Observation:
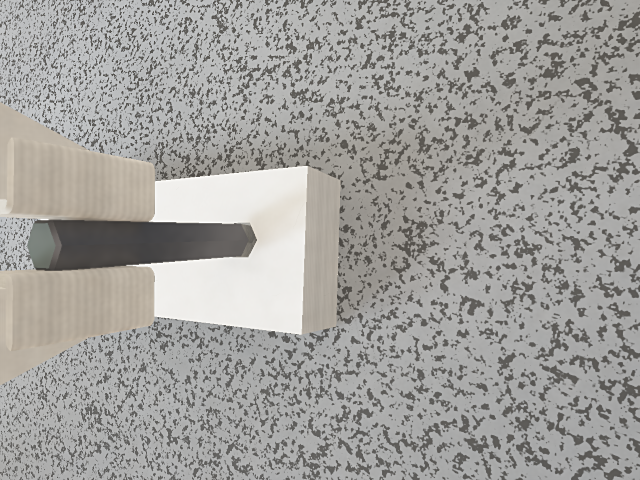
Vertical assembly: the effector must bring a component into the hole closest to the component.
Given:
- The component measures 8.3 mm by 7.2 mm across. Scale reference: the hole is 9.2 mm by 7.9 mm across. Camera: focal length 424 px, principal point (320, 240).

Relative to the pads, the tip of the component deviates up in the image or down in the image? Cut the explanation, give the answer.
Up
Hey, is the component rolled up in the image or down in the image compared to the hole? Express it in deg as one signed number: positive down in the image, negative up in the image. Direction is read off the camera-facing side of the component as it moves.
0
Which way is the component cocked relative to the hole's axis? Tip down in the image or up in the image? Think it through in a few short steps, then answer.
Tip at (235, 239)
30 mm back along its center line: (112, 243)
If it were straight, that would be at (112, 226)
The difference has a component of 17.3 px down in the image
At about 6.22 px/mm, that's 17.3 / 6.22 = 2.8 mm
Its rear end leans asin(2.8 / 30) = 5° that way, so its tip points up in the image
Final answer: Up
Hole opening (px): (241, 240)
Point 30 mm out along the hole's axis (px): (123, 226)
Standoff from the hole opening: 1.9 mm
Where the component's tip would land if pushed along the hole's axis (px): (241, 240)
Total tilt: 5 degrees
